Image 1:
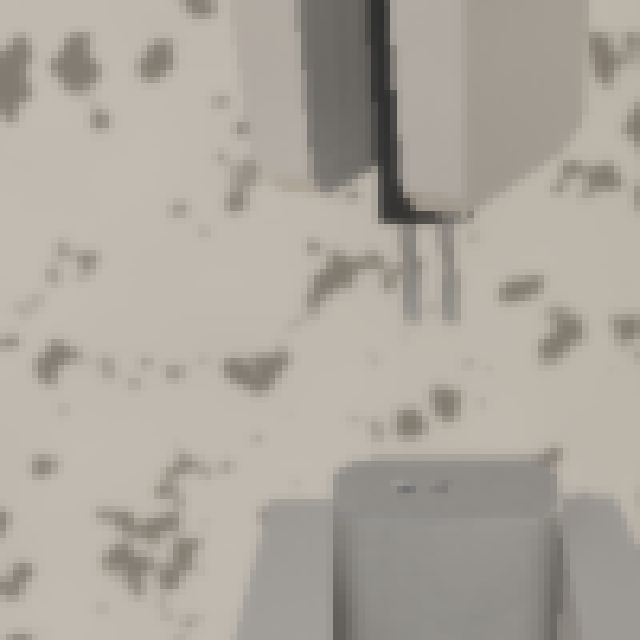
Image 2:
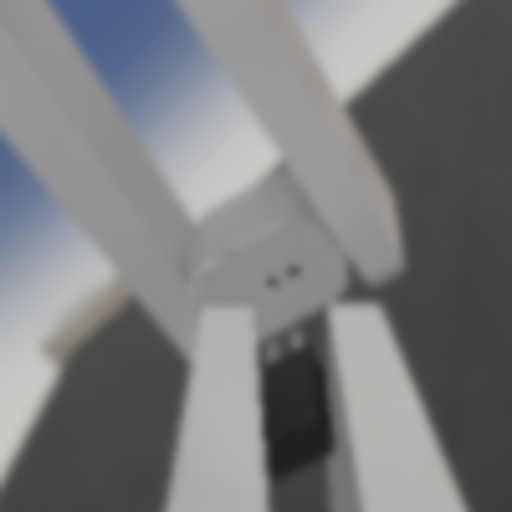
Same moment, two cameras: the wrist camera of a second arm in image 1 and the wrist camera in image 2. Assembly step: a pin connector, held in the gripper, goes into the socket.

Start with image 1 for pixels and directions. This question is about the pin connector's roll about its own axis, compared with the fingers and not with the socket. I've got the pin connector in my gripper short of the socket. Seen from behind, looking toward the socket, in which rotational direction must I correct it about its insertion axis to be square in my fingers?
Clockwise
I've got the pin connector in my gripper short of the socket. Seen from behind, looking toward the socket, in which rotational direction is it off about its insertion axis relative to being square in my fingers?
Counter-clockwise
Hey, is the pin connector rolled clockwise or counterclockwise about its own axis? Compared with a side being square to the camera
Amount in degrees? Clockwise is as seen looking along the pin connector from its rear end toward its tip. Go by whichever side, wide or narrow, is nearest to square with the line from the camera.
Can't tell exactly from this view: somewhere between 8° clockwise and 48° counterclockwise. I'd look again from closer, or from another side.
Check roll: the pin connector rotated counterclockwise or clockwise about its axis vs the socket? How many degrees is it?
Unclear from this view: somewhere between 8° clockwise and 28° counterclockwise. A closer look or another angle would help.
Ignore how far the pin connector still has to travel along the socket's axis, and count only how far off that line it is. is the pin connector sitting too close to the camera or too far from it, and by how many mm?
too far from the camera, 1.4 mm
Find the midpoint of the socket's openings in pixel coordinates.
(422,487)
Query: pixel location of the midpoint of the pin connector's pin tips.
(431,320)
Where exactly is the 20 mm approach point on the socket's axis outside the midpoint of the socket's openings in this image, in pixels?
(425,208)
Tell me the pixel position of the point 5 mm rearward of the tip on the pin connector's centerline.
(428,250)
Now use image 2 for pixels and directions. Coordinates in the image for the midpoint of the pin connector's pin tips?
(285,340)
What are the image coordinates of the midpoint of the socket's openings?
(283,278)
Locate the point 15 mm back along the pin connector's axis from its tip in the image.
(291,406)
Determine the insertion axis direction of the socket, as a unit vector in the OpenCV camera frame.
[0.06, -0.22, 0.97]
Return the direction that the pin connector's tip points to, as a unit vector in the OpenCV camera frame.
[0.01, -0.19, 0.98]
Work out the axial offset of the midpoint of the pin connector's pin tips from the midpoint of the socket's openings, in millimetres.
11.6
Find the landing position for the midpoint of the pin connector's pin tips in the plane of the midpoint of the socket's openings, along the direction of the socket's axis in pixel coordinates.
(286,291)
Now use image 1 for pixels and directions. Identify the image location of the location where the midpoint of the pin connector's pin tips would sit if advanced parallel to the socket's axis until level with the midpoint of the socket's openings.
(429,478)
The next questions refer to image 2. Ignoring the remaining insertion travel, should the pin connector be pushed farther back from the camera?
No.
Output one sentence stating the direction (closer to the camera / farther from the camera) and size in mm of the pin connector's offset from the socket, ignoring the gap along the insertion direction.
The pin connector is 1.5 mm farther from the camera.
